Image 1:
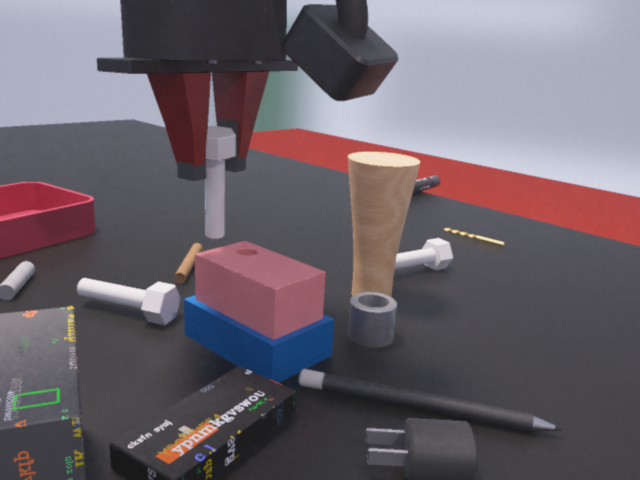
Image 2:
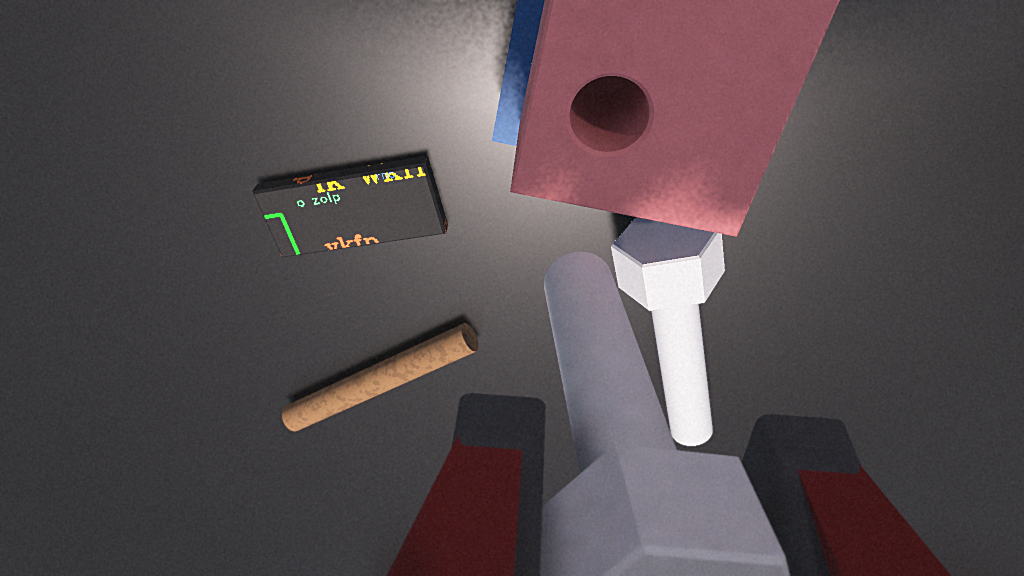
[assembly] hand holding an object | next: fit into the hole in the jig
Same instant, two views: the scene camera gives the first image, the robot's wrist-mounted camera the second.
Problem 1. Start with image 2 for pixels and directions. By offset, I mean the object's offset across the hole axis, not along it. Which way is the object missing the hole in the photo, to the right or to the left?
It's missing it to the left.

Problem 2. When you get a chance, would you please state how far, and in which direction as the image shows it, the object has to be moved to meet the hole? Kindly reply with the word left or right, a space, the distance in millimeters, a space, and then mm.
right 6.1 mm

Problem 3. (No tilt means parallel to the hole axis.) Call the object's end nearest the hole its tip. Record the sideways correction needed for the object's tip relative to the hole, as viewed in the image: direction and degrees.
Right, 7°

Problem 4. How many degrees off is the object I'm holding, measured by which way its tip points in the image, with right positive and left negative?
-7°

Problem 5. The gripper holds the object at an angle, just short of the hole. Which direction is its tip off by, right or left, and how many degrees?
Left, 7 degrees

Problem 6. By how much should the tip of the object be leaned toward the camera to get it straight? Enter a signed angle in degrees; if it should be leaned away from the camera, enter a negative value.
4°

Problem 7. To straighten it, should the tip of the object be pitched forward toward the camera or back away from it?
The tip should be pitched forward toward the camera.

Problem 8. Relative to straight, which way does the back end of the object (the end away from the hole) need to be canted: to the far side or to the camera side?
Far side

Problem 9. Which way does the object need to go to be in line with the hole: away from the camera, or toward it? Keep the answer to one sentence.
It needs to go toward the camera.

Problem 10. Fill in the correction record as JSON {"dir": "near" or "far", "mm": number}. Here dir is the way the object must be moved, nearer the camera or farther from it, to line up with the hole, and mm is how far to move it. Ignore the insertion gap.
{"dir": "near", "mm": 25.2}

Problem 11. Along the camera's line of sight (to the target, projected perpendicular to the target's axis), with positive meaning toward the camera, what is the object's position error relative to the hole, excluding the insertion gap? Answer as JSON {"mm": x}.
{"mm": -25.2}
